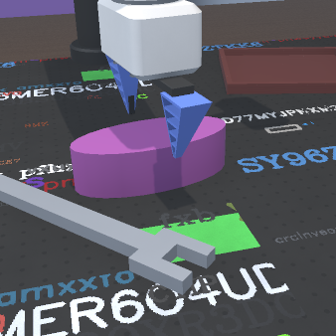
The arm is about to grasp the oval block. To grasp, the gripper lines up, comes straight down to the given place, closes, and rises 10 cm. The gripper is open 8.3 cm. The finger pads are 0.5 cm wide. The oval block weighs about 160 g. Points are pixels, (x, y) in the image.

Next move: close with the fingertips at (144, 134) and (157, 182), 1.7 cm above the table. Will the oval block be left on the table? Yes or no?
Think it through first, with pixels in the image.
Way in: clear.
The fingers overlap it by 1.8 cm from their tips.
Width at the pads: 5.4 cm
Once gripped, the pads press on it about 10° from head-on.
Weight: about 160 g
Center of mass: (152, 154), 0.2 cm horizontally from the middle of where it's gripped
The pads can hold that.
Answer: No
